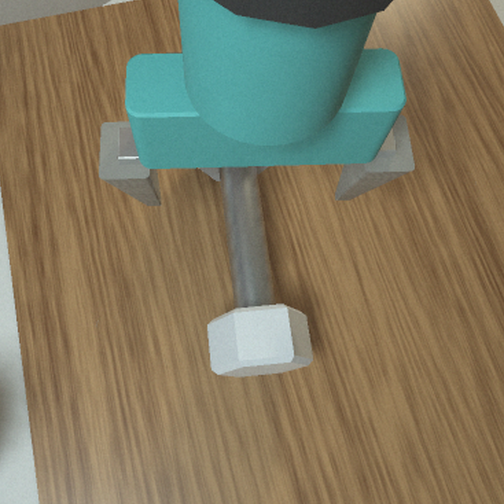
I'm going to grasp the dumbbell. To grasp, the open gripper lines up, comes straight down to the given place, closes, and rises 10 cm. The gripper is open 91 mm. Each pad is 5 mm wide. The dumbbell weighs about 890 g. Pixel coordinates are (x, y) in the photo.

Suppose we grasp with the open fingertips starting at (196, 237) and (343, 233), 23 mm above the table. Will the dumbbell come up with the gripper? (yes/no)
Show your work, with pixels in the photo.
Way in: clear.
The fingers overlap it by 14 mm from their tips.
Width at the pads: 23 mm
Once gripped, the pads press on it head-on.
Weight: about 890 g
Center of mass: (246, 235), 1 mm horizontally from the middle of where it's gripped
The pads can hold that.
Answer: yes
